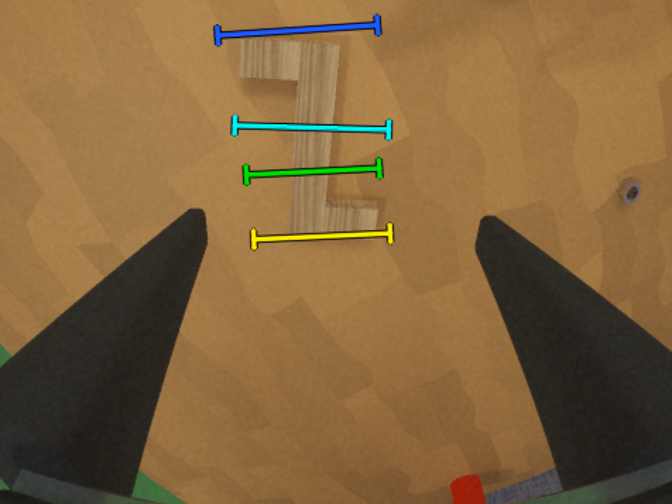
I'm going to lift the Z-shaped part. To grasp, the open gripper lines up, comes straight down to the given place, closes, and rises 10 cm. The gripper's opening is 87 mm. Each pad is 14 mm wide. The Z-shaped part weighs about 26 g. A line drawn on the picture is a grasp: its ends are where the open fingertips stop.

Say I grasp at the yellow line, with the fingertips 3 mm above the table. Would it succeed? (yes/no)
no
